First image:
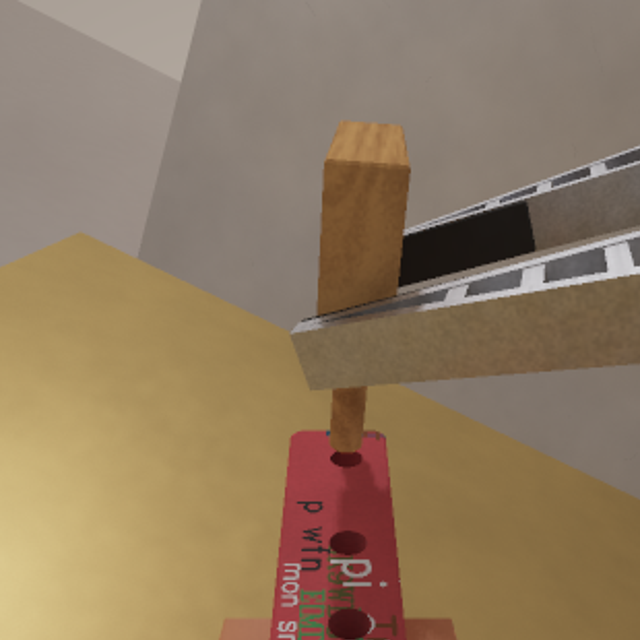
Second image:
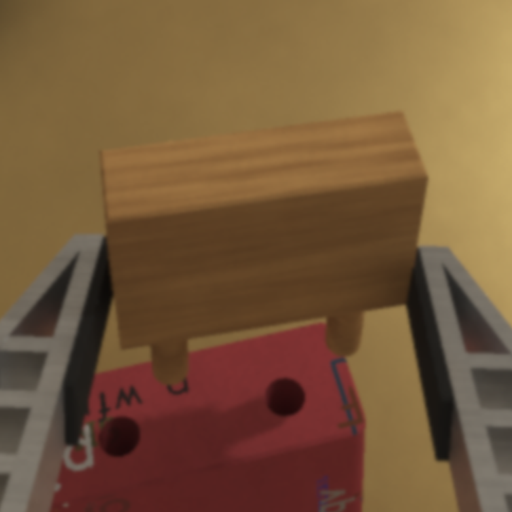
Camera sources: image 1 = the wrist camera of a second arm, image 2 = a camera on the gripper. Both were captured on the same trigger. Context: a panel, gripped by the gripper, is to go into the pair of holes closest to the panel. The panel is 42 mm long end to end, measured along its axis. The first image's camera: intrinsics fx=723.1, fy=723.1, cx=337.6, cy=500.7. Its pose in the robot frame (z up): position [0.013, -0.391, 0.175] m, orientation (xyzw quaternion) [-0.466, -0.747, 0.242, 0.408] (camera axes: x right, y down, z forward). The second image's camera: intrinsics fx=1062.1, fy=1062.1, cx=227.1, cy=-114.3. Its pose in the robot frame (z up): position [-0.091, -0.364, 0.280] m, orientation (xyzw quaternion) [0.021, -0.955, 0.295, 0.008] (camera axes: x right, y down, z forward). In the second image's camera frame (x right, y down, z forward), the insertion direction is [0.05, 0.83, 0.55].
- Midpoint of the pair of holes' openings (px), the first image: x=347, y=497
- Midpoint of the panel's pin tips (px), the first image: x=348, y=411
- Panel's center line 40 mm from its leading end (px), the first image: x=368, y=158
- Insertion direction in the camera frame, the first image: [0.00, 0.81, 0.59]
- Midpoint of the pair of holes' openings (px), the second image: x=203, y=416
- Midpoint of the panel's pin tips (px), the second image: x=257, y=355
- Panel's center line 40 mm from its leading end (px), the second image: x=261, y=175
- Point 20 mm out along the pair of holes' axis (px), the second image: x=194, y=334
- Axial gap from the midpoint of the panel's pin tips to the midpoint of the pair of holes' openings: 12.0 mm
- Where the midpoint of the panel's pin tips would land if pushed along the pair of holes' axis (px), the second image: x=260, y=403
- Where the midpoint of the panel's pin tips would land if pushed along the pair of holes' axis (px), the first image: x=347, y=469

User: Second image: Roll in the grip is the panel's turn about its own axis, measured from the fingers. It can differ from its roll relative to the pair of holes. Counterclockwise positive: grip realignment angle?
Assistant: -12°

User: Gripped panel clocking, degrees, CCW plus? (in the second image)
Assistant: +12°

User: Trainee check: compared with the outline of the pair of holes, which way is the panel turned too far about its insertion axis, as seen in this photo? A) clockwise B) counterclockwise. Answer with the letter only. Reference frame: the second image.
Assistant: A

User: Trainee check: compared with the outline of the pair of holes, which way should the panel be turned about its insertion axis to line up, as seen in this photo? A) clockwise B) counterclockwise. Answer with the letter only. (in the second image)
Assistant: B

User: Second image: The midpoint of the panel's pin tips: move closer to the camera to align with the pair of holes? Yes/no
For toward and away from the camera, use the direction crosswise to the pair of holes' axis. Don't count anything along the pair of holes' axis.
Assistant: Yes

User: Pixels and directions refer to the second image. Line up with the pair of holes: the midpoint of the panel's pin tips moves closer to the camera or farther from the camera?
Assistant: Closer

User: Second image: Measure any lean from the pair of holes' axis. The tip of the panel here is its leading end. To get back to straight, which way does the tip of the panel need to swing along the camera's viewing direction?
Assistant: Toward the camera

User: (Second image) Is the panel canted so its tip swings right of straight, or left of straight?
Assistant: Left

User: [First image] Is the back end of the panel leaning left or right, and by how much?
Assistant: Right, 4°

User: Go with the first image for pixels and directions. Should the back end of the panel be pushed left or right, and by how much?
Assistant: Left, 4°
